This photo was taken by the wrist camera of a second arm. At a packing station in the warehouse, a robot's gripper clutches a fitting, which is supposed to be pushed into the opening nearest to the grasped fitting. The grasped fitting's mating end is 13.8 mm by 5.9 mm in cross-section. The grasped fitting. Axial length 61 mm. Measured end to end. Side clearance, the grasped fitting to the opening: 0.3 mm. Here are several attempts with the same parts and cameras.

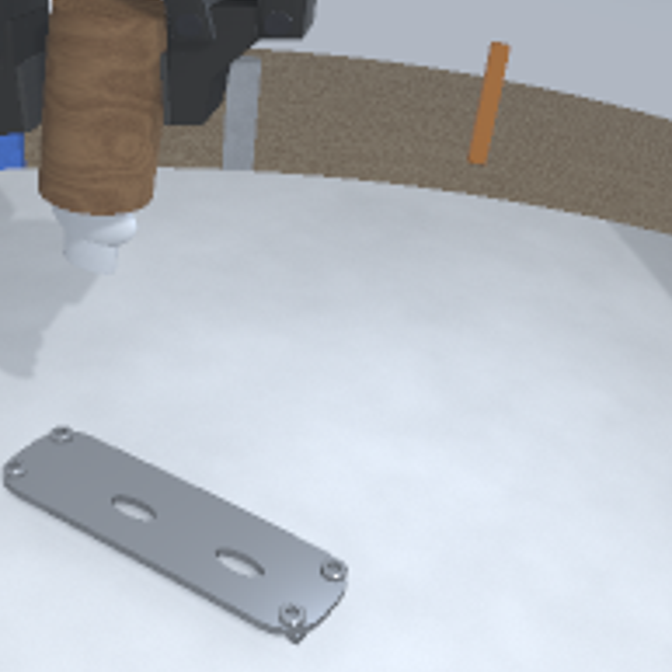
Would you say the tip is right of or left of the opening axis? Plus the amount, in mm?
8.6 mm left

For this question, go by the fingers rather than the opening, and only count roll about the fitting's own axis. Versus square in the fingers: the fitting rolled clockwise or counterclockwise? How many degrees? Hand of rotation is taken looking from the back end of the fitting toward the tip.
21 degrees clockwise

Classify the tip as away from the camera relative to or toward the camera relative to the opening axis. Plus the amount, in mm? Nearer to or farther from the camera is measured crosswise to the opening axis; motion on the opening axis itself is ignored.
4.6 mm away

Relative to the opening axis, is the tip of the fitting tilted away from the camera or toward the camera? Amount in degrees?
5 degrees away
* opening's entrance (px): (133, 507)

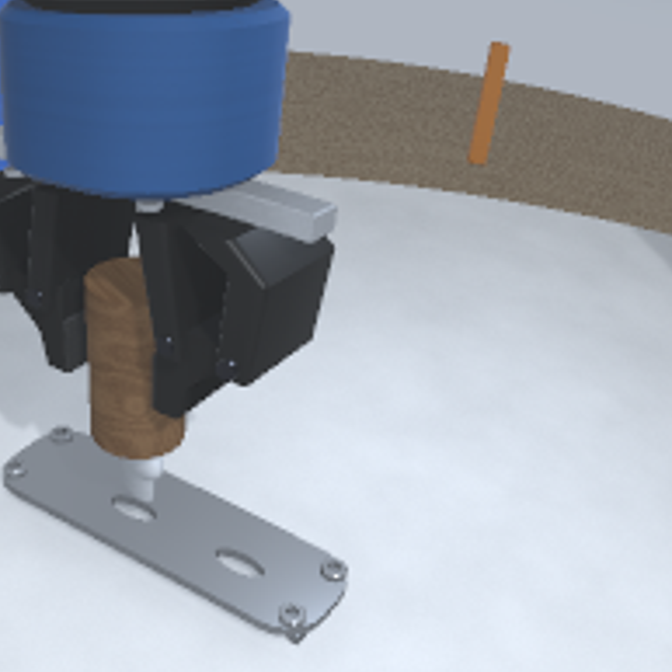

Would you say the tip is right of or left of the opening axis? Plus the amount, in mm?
1.4 mm right

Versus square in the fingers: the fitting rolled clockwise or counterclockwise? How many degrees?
23 degrees clockwise

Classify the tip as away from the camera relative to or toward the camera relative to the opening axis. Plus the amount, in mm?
0.6 mm toward

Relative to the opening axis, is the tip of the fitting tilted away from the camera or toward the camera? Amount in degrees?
0 degrees
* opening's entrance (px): (133, 507)

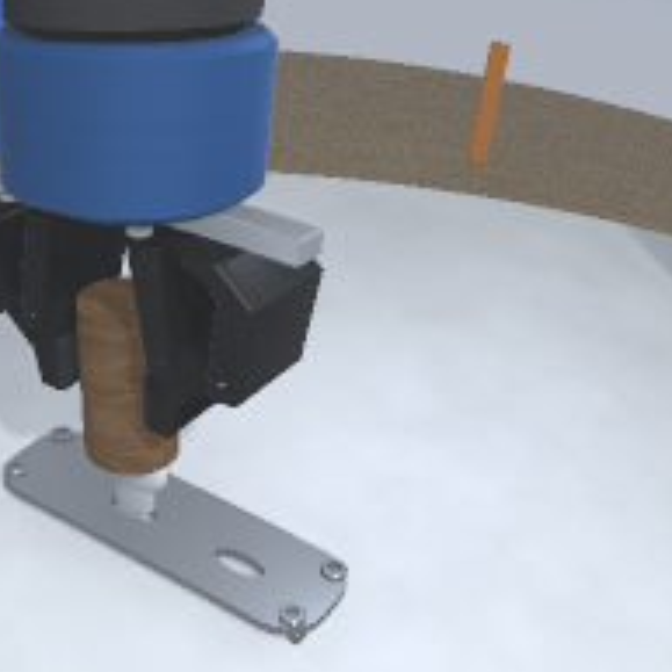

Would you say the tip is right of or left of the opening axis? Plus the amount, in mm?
0.0 mm

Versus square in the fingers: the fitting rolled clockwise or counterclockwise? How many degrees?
0 degrees

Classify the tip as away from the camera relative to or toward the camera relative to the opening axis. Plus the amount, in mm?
0.0 mm

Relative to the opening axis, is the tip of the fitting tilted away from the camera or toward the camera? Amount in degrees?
0 degrees
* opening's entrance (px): (133, 507)

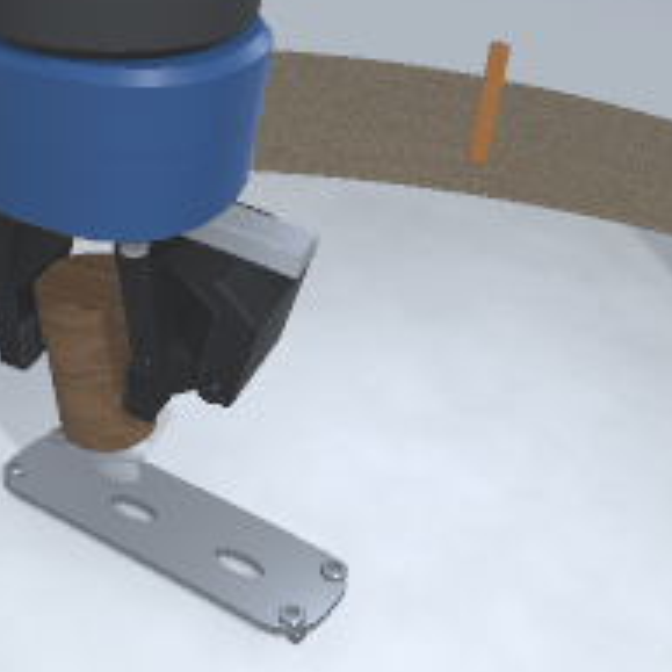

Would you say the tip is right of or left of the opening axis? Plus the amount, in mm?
4.1 mm left

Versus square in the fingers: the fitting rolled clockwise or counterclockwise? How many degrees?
4 degrees clockwise

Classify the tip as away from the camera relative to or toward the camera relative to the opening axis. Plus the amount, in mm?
3.6 mm away

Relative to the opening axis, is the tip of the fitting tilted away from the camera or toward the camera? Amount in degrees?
6 degrees away
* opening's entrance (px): (133, 507)

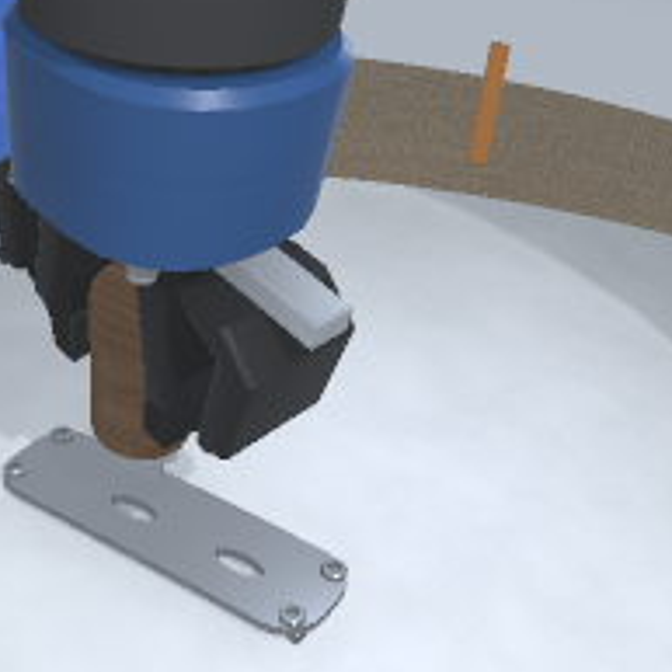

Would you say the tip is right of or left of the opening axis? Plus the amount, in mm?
1.5 mm right

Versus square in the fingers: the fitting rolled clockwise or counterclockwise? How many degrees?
19 degrees counterclockwise

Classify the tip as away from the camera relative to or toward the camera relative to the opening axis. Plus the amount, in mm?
0.9 mm toward

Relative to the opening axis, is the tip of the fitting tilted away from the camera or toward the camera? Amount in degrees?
16 degrees away
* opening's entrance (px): (133, 507)

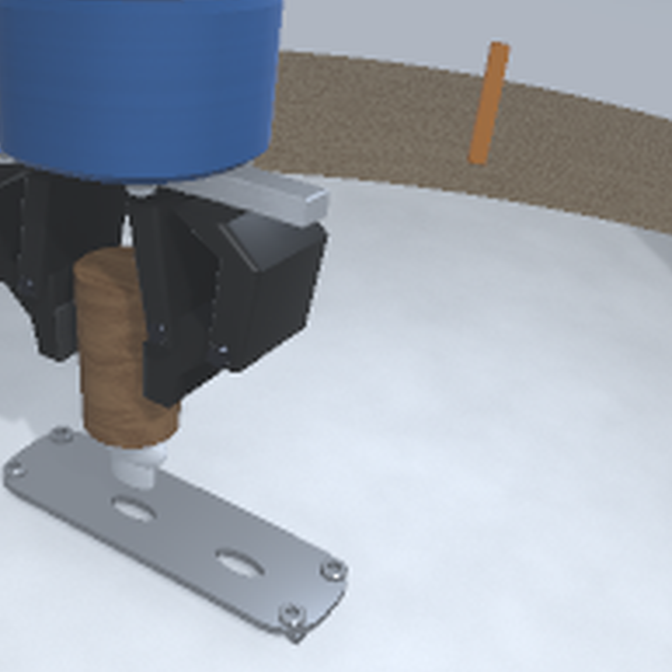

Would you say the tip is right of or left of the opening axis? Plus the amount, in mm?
0.0 mm

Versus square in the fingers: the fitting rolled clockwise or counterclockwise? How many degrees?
0 degrees

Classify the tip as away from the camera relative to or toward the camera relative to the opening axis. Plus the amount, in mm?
0.0 mm

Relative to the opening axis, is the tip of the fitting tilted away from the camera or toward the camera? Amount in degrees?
0 degrees
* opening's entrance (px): (133, 507)
